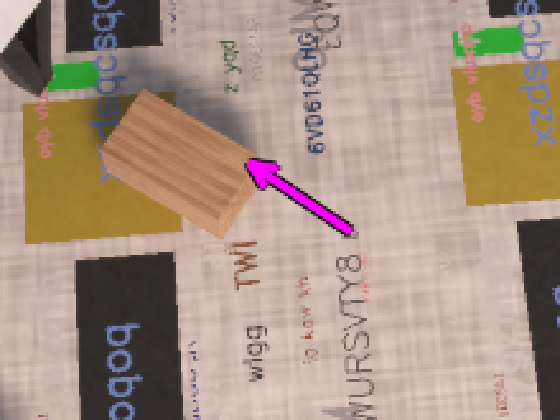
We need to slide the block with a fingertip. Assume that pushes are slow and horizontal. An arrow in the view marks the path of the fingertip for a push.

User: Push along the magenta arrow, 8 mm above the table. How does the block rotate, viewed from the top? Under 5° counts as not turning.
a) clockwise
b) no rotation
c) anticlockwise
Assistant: c
